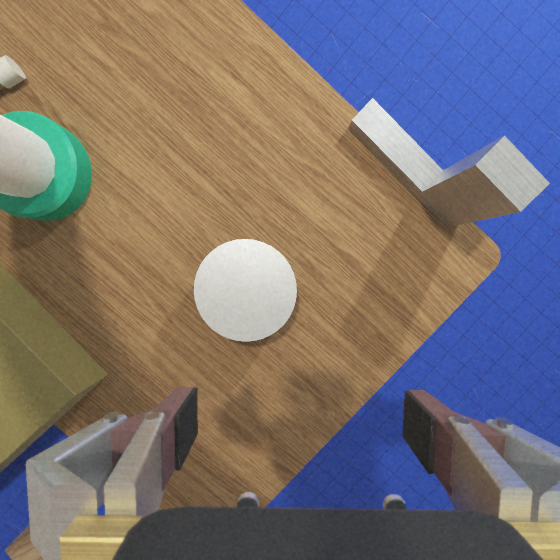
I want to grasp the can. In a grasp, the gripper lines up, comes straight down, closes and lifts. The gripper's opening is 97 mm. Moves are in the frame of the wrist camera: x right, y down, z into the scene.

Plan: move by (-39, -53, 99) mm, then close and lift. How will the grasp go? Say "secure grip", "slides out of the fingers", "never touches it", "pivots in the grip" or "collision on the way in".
secure grip

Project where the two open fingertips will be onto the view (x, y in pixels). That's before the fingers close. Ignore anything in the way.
(191, 290) and (302, 291)

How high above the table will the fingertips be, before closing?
23 mm

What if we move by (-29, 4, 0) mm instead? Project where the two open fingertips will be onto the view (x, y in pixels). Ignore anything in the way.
(136, 418) and (341, 421)

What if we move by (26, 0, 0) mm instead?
(253, 410) and (458, 413)

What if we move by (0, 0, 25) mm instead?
(212, 387) and (381, 389)

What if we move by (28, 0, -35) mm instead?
(248, 466) and (542, 470)

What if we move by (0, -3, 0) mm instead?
(197, 405) and (403, 407)

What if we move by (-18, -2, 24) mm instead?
(179, 384) and (350, 386)

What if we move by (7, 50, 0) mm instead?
(212, 515) and (417, 518)

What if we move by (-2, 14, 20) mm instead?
(206, 417) and (382, 419)
